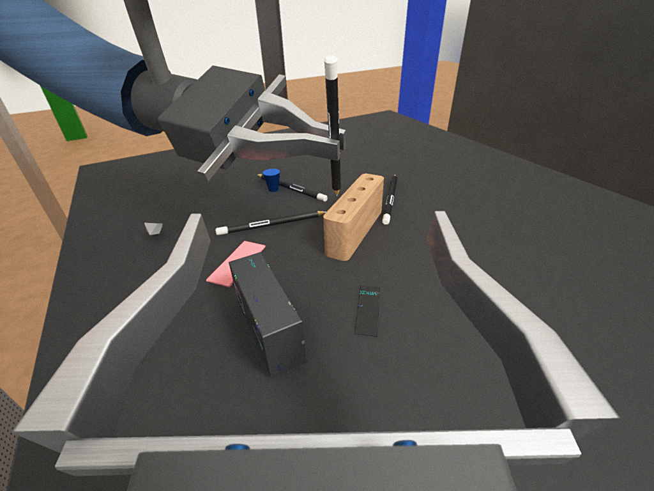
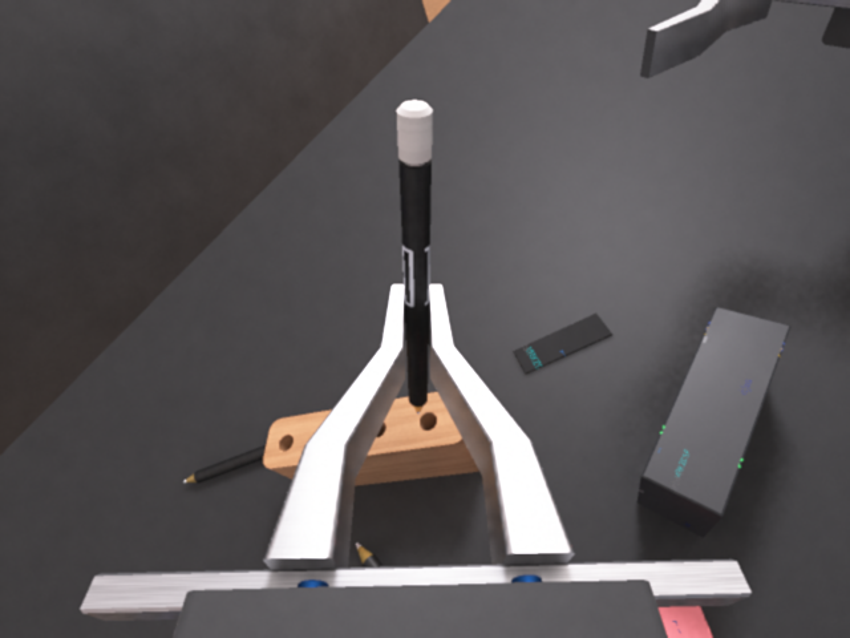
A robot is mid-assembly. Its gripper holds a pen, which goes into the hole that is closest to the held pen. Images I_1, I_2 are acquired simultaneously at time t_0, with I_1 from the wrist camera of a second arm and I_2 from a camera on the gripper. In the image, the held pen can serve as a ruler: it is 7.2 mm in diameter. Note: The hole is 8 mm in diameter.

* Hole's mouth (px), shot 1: (341, 211)
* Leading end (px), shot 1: (336, 195)
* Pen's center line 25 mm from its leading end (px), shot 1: (335, 174)
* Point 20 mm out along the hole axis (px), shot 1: (340, 190)
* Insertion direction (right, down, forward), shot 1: [0.03, 0.82, 0.58]
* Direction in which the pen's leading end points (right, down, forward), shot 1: [0.06, 0.55, 0.83]
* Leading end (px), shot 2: (418, 413)
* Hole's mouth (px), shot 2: (428, 421)
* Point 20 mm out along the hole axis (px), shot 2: (410, 402)
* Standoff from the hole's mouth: 15.5 mm
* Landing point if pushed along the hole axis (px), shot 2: (431, 427)
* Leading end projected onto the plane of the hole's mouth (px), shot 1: (337, 211)
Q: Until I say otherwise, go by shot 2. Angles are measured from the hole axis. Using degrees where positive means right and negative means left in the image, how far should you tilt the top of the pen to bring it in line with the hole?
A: -20°
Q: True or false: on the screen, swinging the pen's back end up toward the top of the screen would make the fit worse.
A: True
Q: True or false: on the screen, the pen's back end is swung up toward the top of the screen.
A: True
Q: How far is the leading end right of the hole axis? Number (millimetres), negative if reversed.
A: 1.4
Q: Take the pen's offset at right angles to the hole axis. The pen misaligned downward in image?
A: Yes
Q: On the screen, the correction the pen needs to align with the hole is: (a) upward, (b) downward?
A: (a) upward
